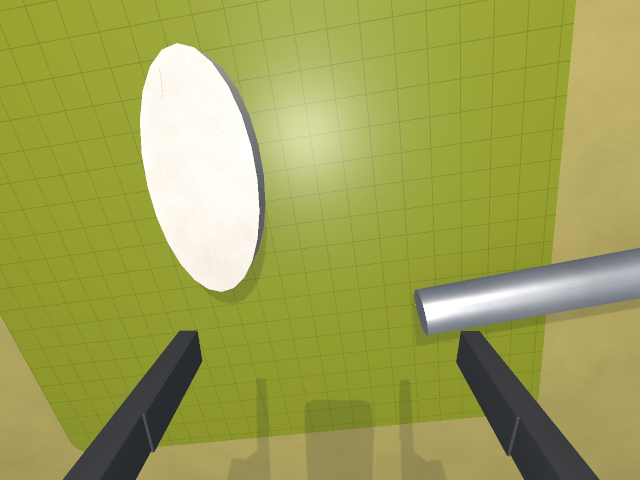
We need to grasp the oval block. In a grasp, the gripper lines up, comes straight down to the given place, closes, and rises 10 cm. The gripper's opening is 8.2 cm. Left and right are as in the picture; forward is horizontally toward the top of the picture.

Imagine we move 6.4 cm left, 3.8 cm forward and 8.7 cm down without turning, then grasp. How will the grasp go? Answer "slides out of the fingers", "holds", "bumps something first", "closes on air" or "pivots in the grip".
holds

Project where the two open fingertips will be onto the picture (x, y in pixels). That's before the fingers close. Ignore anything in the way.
(133, 182) and (284, 181)

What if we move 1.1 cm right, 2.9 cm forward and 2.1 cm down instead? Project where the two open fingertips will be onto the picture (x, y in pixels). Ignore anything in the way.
(243, 239) and (478, 238)

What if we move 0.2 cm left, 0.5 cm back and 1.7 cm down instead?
(213, 328) and (433, 328)

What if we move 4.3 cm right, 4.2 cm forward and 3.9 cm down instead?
(334, 191) and (549, 189)

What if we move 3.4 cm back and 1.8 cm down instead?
(227, 386) and (428, 387)

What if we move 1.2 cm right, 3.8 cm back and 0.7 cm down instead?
(252, 416) and (470, 418)
